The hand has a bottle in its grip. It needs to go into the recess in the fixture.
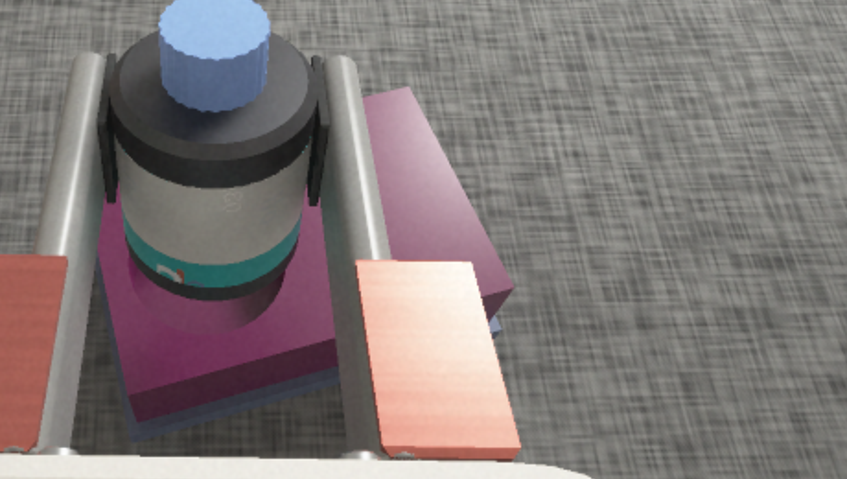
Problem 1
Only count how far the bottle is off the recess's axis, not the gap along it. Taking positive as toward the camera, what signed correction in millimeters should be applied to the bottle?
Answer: -12.6 mm
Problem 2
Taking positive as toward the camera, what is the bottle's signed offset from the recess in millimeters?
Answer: +12.6 mm
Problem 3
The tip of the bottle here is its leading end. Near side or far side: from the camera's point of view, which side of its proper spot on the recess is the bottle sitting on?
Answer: Near side
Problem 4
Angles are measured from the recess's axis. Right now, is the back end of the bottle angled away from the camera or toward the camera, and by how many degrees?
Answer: Away from the camera, 11 degrees
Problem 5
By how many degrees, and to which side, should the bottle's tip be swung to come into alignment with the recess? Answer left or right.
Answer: 2 degrees, right
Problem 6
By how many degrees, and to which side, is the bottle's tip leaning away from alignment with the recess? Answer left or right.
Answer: 2 degrees, left
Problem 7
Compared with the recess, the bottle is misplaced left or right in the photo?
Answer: Right
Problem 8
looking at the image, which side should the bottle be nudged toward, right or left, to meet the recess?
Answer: left
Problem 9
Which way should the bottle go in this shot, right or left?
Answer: It should go left.
